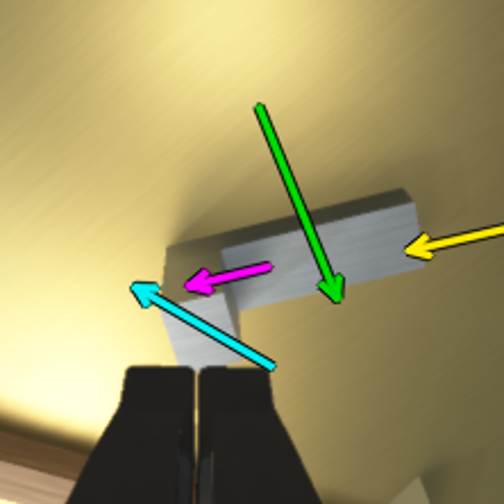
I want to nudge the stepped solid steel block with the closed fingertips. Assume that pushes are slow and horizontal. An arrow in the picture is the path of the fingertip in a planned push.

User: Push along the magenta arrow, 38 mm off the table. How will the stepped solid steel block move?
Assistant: It slides, and turns counterclockwise by about 10° (seen from above).
